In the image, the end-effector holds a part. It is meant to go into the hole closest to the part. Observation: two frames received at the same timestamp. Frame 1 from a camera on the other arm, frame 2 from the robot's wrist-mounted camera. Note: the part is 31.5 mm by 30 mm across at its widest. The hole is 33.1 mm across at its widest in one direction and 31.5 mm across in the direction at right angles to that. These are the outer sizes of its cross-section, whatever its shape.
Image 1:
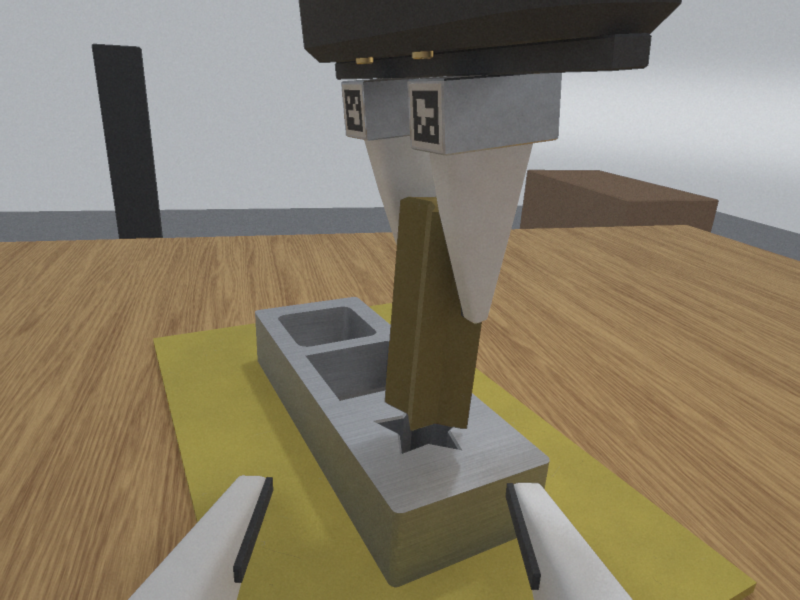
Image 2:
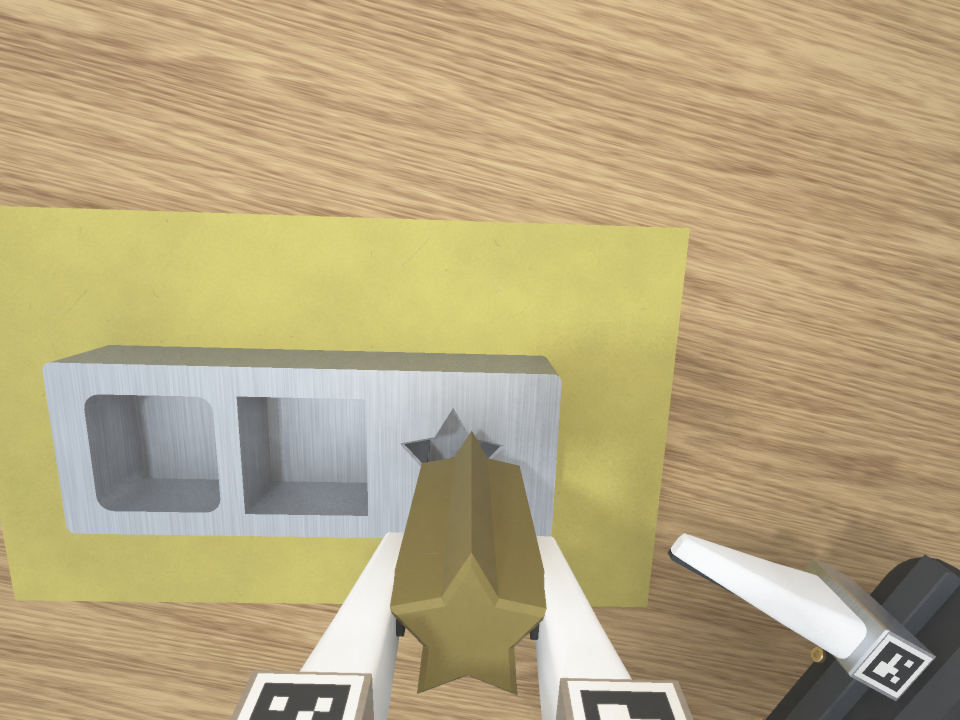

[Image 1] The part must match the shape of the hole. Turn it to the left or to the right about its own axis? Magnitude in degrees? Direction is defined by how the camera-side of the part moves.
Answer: 0 degrees
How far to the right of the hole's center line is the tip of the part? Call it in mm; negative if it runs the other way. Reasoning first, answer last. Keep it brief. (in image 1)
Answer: Leading end at [429, 411], hole at [422, 427]
Gap along the axis ≈ 10.8 mm
Pushed straight in, it lands at [427, 436]
Its miss has a component of 6.2 px to the right
Scale that way ≈ 2.72 px/mm
Offset = 6.2 / 2.72 = 2.3 mm
So: 2.3
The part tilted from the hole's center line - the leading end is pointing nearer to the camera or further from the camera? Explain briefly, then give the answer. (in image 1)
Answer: If it were straight, the part would be seen about 58° from end-on
It's seen about 59° from end-on
Its tail end leans 59 - 58 = 1° further from the camera, so its leading end points nearer to the camera
So: nearer
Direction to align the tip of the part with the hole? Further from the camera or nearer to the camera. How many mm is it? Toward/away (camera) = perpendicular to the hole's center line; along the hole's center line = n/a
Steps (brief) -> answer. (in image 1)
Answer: Image 1: leading end at [429, 411], hole at [422, 427]
Image 2: leading end at [470, 478], hole at [452, 460]
Let g be the gap along the axis, d the offset away from image 1's camera, and s the offset to the right in image 1
s ≈ 2.3 mm
In image 1 it looks 5.6 mm out along the axis: 0.83 g + 0.56 d = 5.6
In image 2 it looks 6.3 mm across the axis (right is positive): -0.86 d + 0.5 s = 6.3
Solving: g = 10.8 mm, d = -6.0 mm
So: further, 6.0 mm
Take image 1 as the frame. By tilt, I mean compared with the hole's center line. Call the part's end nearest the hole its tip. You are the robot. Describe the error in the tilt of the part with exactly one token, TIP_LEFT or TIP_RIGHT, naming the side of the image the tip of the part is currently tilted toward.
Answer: TIP_LEFT
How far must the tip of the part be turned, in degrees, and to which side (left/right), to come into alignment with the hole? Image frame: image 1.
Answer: 2 degrees, right
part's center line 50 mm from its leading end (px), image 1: [444, 277]
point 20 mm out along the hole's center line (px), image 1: [425, 380]
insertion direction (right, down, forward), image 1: [-0.05, 0.93, 0.36]
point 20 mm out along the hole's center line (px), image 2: [450, 486]
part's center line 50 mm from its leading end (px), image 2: [469, 563]
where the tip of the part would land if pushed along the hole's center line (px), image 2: [470, 464]
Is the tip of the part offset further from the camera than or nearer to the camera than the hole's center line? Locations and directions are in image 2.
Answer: further
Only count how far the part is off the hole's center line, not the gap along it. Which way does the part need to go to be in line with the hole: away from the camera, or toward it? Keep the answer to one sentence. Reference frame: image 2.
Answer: It needs to go toward the camera.
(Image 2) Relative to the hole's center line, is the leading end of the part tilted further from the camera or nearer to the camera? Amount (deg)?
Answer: further, 2 degrees
